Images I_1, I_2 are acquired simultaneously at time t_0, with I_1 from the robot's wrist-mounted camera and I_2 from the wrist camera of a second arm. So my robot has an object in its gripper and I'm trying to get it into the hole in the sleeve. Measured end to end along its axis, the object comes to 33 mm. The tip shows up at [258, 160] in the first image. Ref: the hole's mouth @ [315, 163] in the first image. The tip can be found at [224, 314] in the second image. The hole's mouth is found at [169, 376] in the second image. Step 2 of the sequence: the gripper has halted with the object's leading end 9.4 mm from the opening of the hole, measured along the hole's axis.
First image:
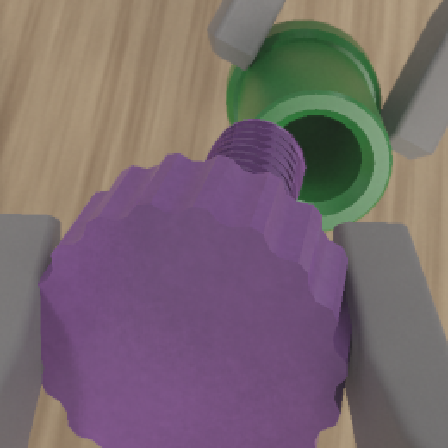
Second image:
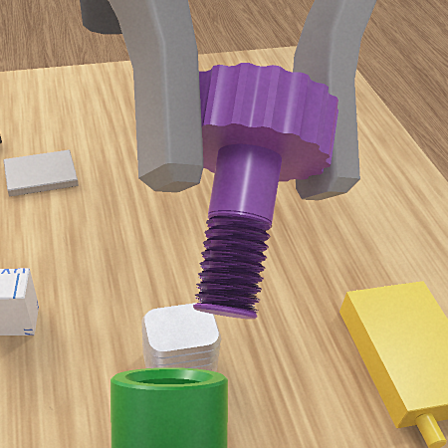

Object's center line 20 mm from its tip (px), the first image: [218, 262]
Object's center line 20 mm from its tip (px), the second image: [245, 183]
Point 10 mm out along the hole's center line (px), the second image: [169, 309]
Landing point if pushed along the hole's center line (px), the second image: [224, 377]
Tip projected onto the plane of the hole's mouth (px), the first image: [255, 125]
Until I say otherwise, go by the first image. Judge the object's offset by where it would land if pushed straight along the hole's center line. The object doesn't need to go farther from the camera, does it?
Yes, it does.
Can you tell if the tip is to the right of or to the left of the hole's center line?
Left
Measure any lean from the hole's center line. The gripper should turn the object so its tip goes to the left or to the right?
So the tip goes to the left.
